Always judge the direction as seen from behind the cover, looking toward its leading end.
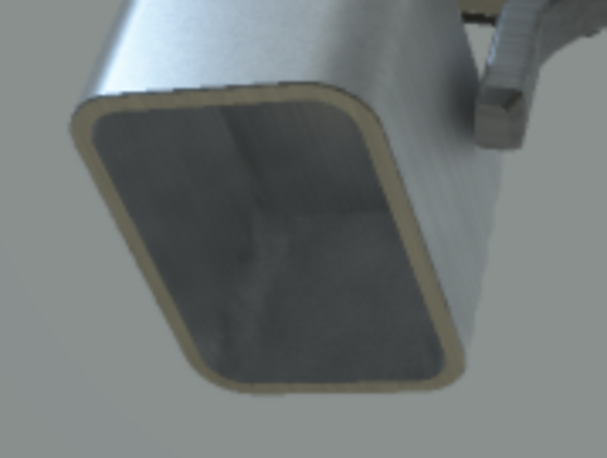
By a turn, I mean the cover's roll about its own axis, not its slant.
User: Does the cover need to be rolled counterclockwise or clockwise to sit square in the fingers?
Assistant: Counterclockwise

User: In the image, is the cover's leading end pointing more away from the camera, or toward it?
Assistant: Toward
